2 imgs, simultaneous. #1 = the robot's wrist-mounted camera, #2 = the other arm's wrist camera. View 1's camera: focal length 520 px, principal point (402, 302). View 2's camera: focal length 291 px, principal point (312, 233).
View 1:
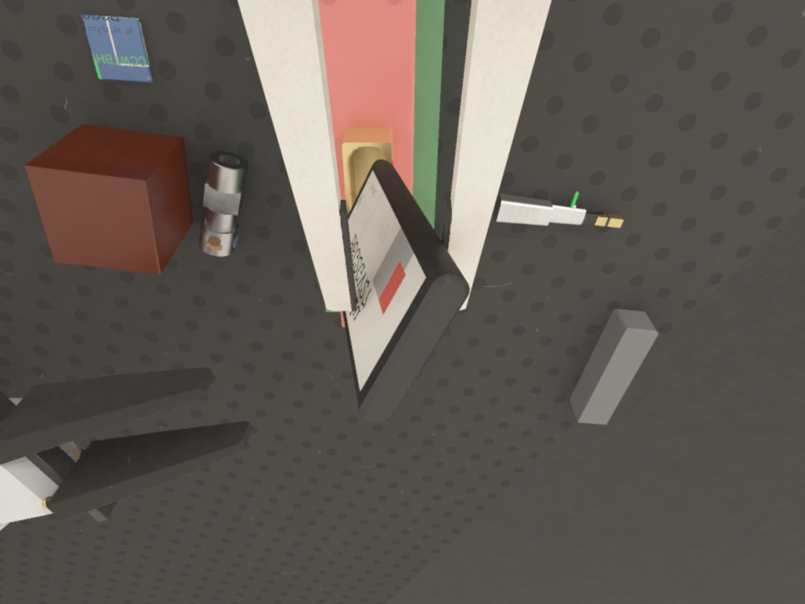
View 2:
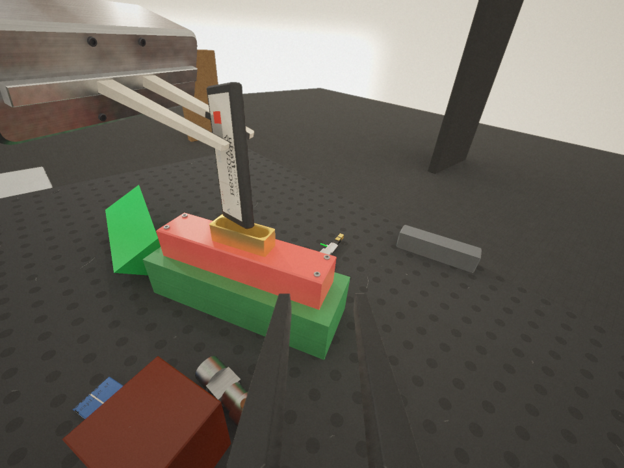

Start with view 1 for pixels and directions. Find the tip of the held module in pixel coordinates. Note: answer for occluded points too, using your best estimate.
(362, 210)
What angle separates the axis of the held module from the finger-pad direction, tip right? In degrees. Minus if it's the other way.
-10
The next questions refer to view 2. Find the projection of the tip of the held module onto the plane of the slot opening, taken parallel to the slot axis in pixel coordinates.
(238, 227)
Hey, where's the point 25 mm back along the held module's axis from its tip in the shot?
(234, 186)
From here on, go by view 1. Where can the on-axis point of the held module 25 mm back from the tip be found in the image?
(372, 238)
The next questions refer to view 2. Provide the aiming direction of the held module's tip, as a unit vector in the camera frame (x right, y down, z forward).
[0.01, 0.93, 0.38]
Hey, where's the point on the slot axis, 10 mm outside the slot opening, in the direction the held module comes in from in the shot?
(240, 214)
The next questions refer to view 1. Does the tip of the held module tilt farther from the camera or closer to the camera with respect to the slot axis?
Farther
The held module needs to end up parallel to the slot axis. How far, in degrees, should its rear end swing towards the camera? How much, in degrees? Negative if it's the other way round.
-9
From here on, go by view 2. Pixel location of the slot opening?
(242, 226)
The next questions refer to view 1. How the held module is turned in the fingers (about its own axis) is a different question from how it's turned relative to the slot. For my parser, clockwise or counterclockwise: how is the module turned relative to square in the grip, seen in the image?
clockwise
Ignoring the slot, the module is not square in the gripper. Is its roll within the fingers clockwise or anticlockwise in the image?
Clockwise
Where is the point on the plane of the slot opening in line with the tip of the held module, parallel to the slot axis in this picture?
(362, 203)
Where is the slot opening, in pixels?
(369, 206)
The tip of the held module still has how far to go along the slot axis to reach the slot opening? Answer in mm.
5.1 mm
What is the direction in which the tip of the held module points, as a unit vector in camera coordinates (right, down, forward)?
[-0.18, -0.49, 0.85]
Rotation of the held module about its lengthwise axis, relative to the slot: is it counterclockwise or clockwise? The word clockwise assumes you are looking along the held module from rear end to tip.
Clockwise
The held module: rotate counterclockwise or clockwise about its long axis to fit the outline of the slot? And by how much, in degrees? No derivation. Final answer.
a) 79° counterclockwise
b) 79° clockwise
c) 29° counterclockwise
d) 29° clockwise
c
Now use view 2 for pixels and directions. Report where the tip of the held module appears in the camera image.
(238, 221)
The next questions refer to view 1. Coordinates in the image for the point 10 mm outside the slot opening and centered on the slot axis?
(368, 220)
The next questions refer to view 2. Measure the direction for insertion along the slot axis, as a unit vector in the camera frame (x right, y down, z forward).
[-0.06, 0.82, 0.56]
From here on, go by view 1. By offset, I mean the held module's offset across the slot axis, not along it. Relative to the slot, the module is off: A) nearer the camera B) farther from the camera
A
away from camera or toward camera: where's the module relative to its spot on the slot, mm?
toward camera, 1.0 mm
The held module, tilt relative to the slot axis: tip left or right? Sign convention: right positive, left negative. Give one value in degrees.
-9
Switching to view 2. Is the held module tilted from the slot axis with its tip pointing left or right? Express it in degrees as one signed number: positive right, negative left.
+1
